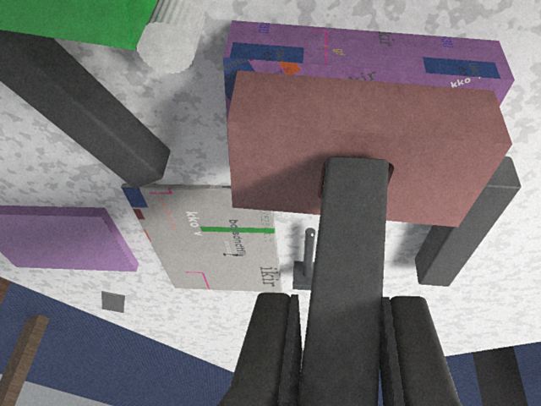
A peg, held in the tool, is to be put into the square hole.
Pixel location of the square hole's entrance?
(354, 182)
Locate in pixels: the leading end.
(356, 173)
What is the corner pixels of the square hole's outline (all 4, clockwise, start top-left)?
(327, 158), (393, 164), (378, 203), (319, 198)
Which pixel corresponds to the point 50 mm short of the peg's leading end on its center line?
(343, 330)
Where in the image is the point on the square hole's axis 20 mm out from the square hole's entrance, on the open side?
(356, 232)
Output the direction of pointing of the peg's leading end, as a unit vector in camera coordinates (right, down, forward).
[0.16, -0.87, 0.46]
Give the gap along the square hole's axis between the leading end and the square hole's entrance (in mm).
2.3 mm
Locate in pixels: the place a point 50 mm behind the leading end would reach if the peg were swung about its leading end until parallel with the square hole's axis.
(364, 322)
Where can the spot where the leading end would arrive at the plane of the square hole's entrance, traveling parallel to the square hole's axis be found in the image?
(356, 167)
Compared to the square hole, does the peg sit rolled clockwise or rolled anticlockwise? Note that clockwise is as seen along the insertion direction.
Anticlockwise
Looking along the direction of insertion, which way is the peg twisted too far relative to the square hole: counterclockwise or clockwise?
counterclockwise
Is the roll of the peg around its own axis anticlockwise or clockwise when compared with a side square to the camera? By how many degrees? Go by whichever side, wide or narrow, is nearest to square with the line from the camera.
Anticlockwise, 1°
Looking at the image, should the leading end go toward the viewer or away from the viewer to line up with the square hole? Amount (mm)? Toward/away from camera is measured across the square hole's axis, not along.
Away, 7.4 mm
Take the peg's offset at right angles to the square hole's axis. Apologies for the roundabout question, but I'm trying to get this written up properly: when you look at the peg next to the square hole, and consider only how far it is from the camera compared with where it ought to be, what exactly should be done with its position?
Move it farther from the camera
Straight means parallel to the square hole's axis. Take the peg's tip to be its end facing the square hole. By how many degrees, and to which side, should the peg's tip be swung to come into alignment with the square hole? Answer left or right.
6 degrees, left
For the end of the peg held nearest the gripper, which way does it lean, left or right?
left
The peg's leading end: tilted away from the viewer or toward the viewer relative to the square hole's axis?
Toward
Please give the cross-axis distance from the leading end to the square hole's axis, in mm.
7.5 mm
